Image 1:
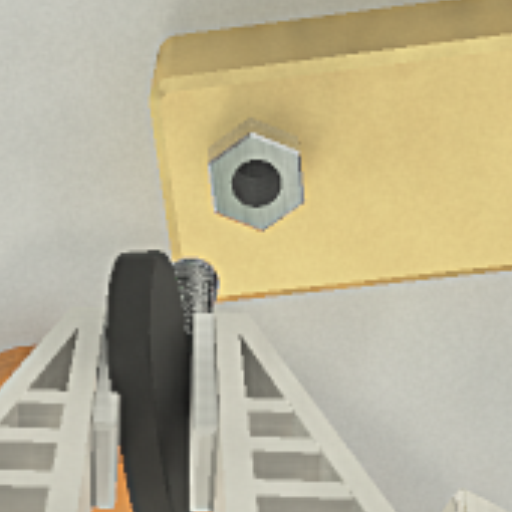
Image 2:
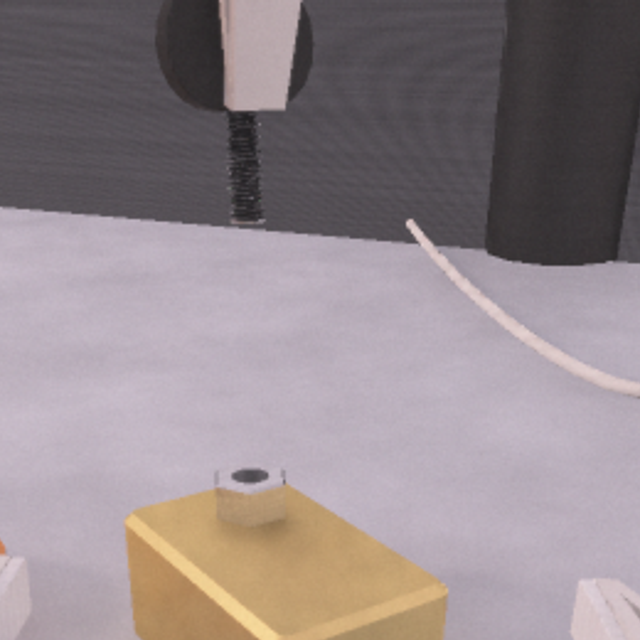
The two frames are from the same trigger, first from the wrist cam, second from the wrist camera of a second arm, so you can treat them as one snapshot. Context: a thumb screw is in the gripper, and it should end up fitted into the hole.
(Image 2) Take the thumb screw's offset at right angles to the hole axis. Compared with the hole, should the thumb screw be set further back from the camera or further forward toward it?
Further forward
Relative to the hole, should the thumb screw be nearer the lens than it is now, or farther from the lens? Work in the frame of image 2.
Nearer
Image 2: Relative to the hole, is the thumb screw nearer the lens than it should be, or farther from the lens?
Farther
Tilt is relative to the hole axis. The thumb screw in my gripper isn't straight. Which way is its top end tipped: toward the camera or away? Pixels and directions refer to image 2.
Away from the camera.
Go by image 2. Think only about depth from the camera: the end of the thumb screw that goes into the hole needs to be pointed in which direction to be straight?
Away from the camera
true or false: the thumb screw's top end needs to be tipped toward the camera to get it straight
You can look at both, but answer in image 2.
true
